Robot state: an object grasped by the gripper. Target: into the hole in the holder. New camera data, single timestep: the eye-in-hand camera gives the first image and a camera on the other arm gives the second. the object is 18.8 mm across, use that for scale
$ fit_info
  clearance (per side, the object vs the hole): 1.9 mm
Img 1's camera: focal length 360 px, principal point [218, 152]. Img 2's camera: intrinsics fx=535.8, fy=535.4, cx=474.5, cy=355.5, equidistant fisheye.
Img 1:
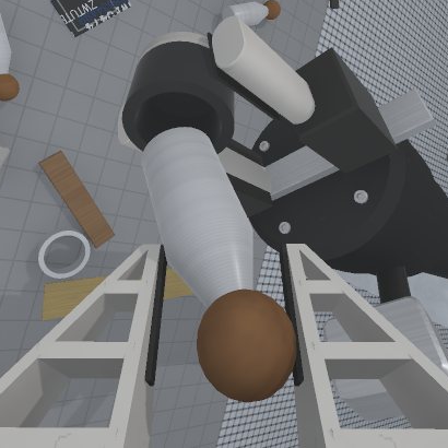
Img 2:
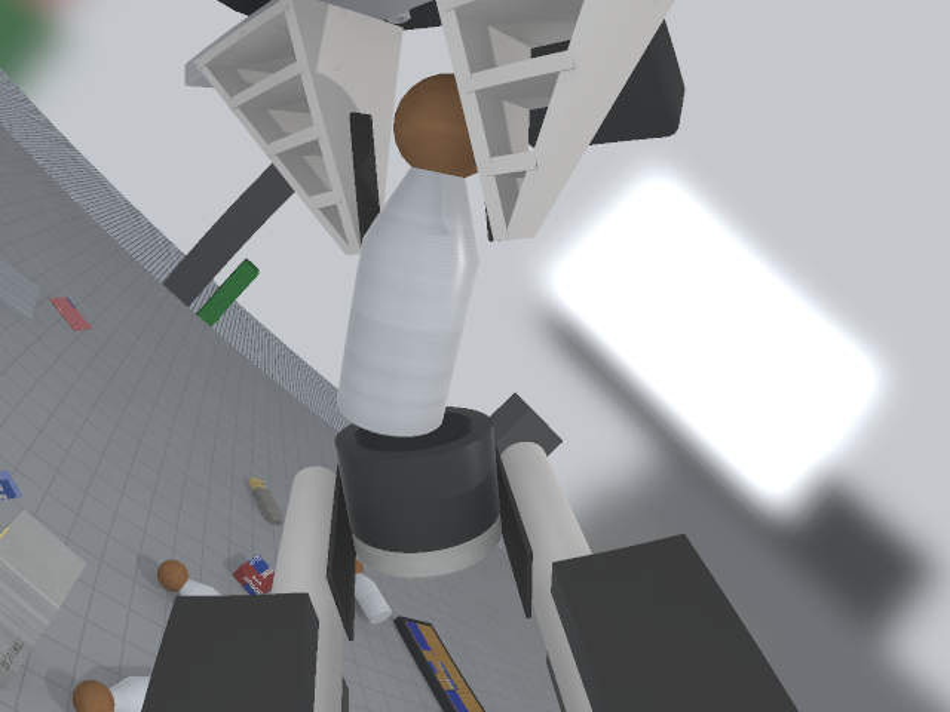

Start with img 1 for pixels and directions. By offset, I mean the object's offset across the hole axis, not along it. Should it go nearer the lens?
Yes

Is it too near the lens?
No

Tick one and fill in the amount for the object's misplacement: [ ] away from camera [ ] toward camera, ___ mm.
Away from camera, 5.1 mm

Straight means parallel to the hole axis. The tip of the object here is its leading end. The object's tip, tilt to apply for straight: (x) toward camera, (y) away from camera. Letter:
x

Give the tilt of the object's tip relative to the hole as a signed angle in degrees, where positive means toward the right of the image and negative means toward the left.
-19°

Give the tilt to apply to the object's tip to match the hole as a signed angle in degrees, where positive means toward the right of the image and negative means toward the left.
+19°

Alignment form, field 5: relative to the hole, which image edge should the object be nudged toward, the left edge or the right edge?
Left edge

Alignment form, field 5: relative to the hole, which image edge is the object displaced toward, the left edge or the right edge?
Right edge
